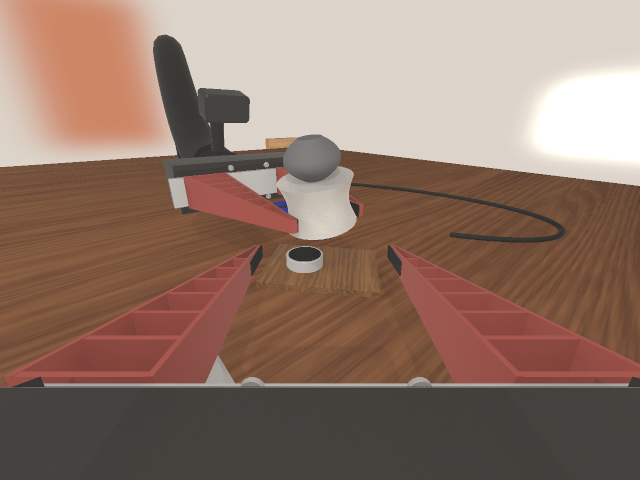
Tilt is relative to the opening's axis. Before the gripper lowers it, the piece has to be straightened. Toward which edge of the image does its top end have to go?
Right

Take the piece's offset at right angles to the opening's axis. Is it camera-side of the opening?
Yes.

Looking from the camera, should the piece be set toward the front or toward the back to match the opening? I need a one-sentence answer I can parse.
It should be set toward the back.

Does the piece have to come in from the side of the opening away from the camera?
No

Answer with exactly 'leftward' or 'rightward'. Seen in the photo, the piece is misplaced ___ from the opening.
rightward

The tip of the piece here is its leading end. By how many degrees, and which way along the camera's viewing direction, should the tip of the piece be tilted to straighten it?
7° toward the camera

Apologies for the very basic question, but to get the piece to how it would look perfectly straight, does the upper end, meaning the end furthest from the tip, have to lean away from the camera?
Yes
